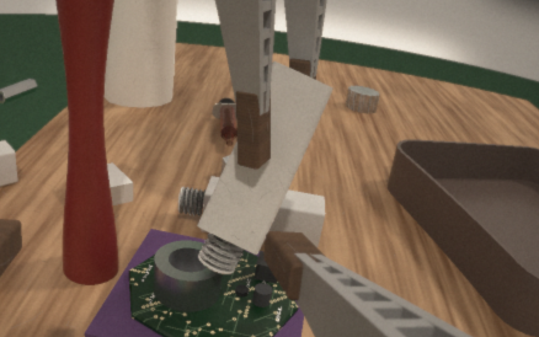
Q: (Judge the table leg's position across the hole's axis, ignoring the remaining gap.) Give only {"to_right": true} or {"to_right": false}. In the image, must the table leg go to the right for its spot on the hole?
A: {"to_right": false}
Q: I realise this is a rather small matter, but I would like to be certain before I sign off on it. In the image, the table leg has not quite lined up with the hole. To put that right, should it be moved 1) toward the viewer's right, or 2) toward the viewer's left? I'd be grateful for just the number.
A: 2
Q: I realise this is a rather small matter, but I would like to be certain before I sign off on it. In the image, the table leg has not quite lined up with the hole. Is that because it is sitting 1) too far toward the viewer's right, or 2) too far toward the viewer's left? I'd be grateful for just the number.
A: 1
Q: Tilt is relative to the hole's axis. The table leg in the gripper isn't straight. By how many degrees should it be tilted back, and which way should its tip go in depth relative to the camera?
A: 11.6°, tip away from the camera
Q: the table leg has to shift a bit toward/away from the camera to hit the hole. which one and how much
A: away, 8 mm
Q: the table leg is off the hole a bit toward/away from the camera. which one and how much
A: toward, 8 mm
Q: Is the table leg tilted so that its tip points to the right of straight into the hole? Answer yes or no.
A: no
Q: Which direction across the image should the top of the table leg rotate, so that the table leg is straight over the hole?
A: Left
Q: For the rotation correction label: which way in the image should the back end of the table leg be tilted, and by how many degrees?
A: Left, 17.9°
